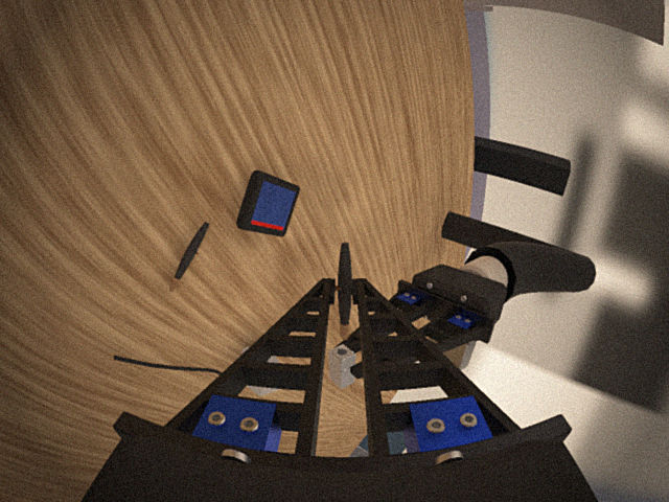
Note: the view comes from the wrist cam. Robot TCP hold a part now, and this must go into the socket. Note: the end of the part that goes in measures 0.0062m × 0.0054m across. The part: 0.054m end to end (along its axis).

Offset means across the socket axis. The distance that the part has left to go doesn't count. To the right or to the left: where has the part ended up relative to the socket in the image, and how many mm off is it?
To the right, 1 mm

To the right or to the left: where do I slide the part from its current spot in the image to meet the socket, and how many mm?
To the left, 1 mm
